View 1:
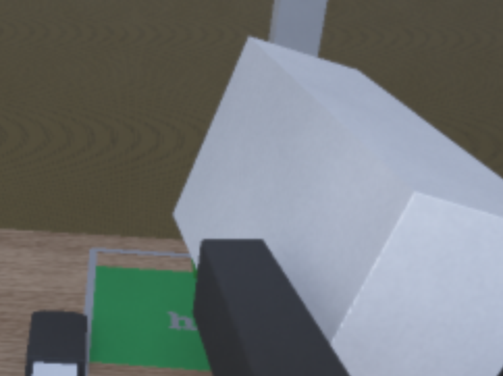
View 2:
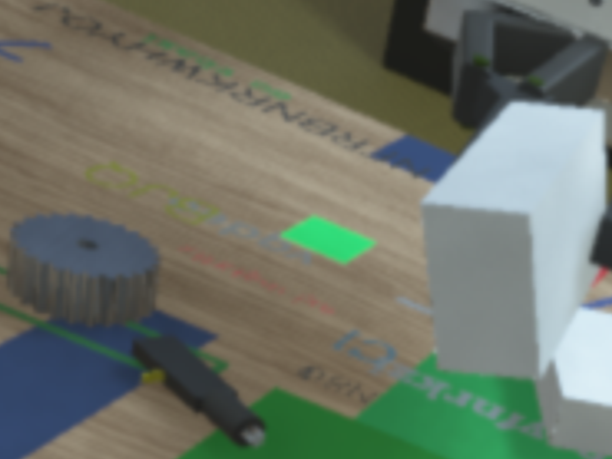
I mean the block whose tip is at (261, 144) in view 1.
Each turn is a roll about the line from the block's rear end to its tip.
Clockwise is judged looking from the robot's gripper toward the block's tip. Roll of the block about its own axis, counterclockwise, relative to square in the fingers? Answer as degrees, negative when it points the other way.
-17

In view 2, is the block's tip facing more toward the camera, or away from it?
toward

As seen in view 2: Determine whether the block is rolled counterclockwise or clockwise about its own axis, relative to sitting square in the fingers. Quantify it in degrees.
17° counterclockwise

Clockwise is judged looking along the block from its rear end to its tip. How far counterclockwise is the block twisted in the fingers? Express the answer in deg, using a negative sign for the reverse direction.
-17
